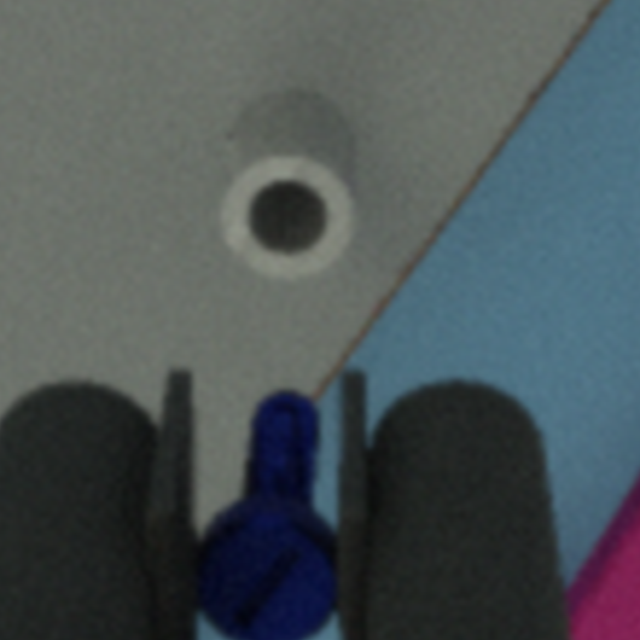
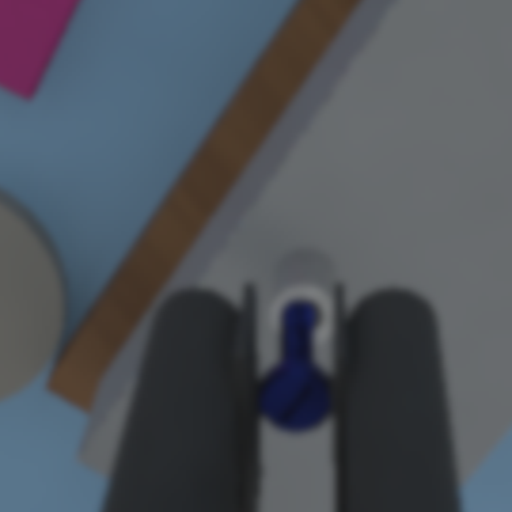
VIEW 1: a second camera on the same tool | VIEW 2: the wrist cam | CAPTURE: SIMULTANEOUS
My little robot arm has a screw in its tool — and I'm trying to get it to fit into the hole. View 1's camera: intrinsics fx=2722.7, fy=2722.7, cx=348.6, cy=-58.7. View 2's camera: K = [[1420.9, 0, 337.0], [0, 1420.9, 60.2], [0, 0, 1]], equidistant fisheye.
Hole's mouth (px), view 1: (287, 217)
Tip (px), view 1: (286, 420)
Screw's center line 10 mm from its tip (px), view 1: (277, 500)
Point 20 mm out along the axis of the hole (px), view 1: (277, 361)
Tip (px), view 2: (297, 313)
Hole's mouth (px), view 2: (303, 316)
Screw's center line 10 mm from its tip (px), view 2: (296, 357)
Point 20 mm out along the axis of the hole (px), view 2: (298, 396)
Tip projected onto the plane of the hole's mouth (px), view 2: (301, 264)
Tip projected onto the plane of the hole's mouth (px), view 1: (292, 320)
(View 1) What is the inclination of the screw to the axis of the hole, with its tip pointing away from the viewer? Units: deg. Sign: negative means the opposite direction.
2
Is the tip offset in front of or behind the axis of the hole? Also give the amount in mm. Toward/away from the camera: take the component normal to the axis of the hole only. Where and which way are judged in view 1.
7 mm behind
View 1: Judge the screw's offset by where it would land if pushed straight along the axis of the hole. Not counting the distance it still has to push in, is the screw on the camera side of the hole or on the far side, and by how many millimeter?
On the far side, 7 mm.
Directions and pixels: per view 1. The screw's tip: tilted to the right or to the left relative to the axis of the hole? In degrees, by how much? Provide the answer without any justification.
2° right
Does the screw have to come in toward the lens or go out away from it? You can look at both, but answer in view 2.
out
